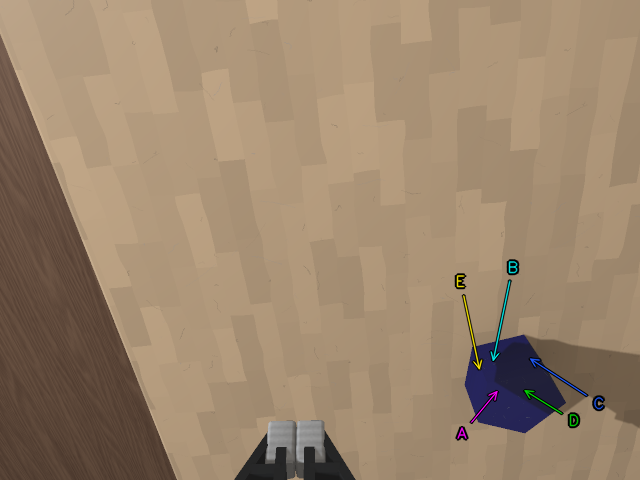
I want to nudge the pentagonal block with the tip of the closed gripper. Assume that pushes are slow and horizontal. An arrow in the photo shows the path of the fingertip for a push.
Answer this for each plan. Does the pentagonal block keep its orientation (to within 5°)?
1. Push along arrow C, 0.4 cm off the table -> No.
